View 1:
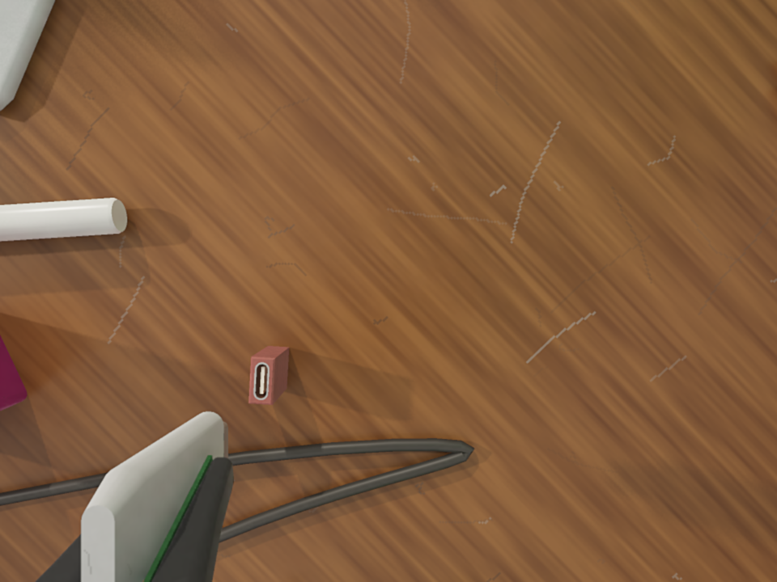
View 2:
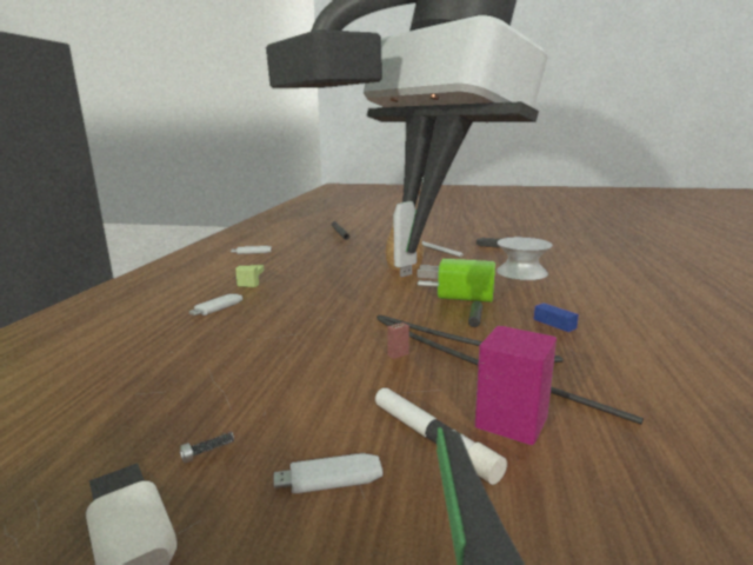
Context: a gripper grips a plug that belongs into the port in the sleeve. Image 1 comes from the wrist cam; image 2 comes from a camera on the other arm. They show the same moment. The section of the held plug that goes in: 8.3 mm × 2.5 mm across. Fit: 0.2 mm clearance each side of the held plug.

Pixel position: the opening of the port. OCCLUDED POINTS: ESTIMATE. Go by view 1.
(261, 381)

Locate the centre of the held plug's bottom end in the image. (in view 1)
(222, 442)

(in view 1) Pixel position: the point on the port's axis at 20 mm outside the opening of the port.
(239, 400)

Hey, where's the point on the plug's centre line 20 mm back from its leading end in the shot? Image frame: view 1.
(181, 478)

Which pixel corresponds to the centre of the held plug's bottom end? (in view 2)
(405, 275)

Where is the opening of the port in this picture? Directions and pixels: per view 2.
(398, 325)

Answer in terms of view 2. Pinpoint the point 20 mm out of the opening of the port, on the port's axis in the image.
(398, 295)

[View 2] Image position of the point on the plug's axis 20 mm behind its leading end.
(405, 243)

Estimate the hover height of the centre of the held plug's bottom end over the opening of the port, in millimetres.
31.8

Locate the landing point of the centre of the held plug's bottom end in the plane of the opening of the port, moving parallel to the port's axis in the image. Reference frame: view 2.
(405, 323)

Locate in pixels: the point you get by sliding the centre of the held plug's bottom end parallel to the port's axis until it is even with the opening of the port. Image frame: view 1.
(260, 402)

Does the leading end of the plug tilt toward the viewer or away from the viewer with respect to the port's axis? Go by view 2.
Away

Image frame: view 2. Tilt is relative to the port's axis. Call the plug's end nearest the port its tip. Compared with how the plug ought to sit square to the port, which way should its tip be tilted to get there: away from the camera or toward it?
Toward it

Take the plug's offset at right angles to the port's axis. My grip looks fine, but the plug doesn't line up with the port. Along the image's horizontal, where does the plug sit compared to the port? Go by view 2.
To the right of it.

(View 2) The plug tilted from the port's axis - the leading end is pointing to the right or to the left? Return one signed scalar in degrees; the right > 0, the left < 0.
1

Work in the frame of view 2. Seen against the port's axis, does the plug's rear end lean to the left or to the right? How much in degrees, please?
1° left

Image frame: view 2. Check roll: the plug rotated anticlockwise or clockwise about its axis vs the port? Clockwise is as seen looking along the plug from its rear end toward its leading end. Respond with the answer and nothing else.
Anticlockwise

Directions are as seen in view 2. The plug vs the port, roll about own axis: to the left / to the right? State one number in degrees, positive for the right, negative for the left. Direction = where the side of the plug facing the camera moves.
4

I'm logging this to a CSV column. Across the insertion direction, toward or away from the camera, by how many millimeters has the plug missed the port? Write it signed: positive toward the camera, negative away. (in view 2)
-3.1

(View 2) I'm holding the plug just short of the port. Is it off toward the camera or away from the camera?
It's off away from the camera.

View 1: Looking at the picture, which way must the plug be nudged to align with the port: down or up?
Up
